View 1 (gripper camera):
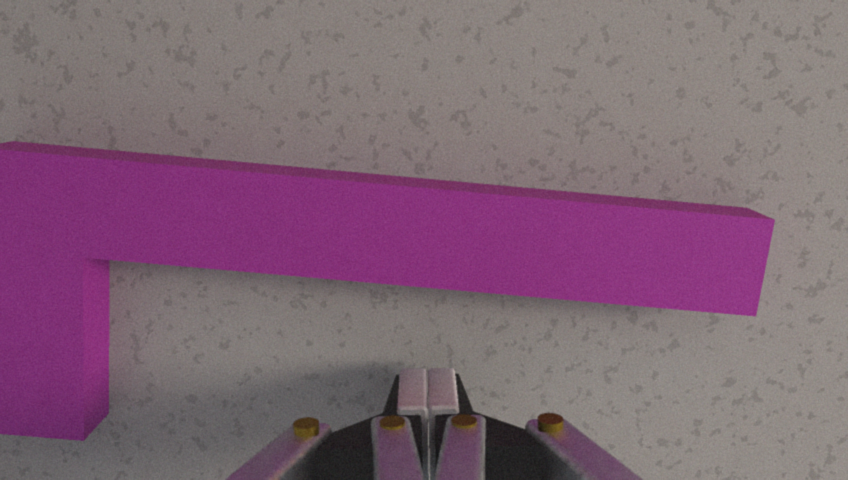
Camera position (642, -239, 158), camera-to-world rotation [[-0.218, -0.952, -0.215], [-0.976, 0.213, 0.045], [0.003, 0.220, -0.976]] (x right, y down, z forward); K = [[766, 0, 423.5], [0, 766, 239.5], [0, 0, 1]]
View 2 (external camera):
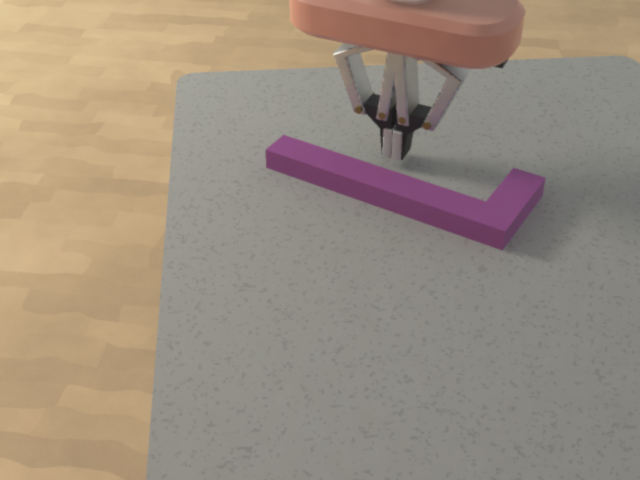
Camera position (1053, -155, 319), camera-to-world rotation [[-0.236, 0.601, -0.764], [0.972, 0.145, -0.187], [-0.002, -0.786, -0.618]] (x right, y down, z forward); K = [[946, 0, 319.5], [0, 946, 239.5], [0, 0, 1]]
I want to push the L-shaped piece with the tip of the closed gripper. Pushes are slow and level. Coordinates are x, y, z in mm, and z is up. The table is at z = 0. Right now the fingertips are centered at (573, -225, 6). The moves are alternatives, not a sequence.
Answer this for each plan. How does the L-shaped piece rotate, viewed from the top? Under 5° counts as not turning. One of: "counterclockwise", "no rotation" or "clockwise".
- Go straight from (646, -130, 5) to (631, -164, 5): no rotation
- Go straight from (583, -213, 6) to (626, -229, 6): counterclockwise
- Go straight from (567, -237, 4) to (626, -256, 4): counterclockwise
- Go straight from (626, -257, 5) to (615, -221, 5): clockwise
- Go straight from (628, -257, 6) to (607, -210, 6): clockwise
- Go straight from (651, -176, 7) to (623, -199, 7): counterclockwise
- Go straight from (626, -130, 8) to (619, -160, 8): no rotation
